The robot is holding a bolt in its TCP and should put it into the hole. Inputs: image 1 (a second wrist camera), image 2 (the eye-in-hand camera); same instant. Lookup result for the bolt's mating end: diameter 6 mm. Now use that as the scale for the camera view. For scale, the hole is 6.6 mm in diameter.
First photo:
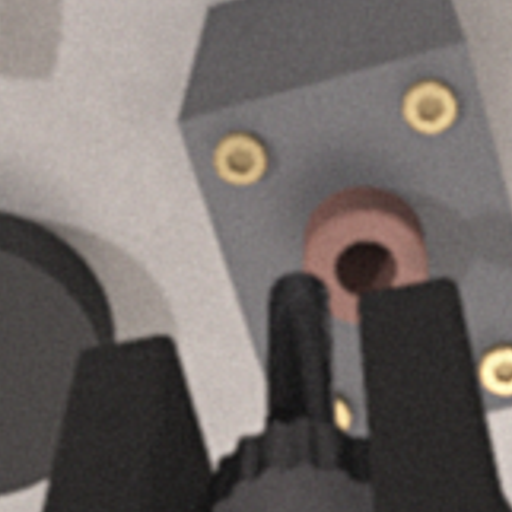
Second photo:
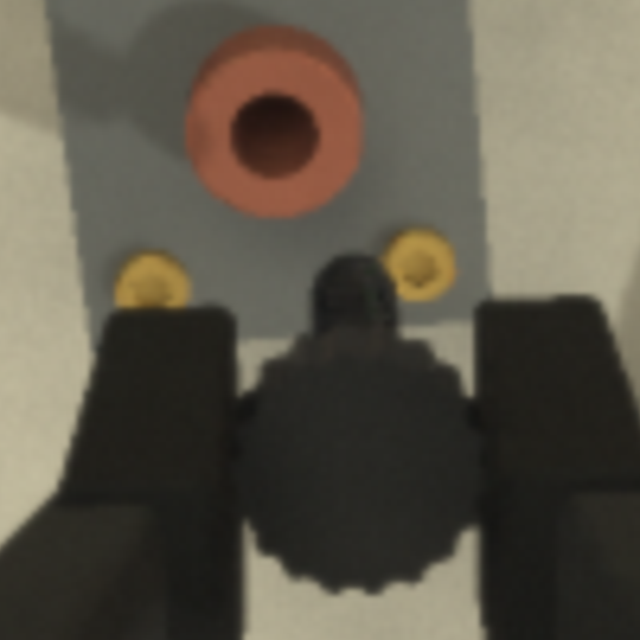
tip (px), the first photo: x=299, y=297
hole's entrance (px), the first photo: x=365, y=268
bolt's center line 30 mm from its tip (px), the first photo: x=302, y=508
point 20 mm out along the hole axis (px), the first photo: x=373, y=363
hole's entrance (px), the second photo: x=274, y=136
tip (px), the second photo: x=353, y=292
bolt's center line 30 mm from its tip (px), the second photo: x=357, y=448
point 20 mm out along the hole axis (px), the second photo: x=268, y=231
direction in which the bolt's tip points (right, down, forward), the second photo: [-0.02, -0.26, 0.97]
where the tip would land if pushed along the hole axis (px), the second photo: x=351, y=212
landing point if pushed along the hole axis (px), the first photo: x=300, y=227
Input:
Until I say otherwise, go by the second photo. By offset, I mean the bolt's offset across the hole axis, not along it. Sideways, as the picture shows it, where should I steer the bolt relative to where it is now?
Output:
Further left
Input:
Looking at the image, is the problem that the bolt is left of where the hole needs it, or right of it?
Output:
It's right of it.
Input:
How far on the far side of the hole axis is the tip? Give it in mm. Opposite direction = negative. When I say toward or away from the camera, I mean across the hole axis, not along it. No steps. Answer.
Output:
5.8
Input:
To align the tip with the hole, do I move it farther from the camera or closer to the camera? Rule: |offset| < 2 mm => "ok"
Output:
closer
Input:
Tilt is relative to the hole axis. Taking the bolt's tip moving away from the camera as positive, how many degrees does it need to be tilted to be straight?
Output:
-5°
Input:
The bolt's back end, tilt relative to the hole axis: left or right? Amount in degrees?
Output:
0°
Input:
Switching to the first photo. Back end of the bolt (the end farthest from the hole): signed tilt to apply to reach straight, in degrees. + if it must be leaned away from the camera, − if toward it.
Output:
-5°
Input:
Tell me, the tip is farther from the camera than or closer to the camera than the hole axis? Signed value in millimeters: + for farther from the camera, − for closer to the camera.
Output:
-4.9
